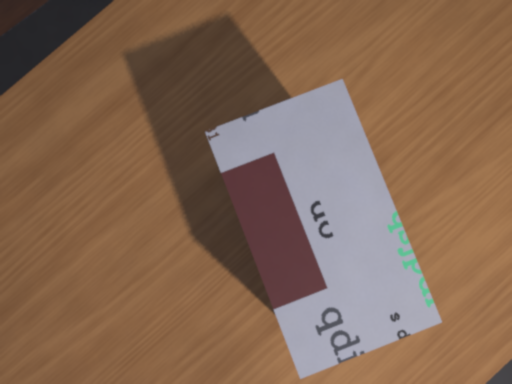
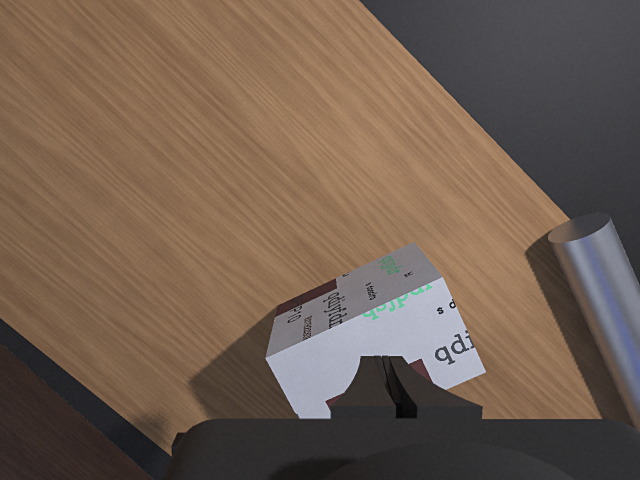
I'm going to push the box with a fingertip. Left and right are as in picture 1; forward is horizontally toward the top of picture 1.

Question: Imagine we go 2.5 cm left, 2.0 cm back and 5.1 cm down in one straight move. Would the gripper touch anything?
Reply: No.
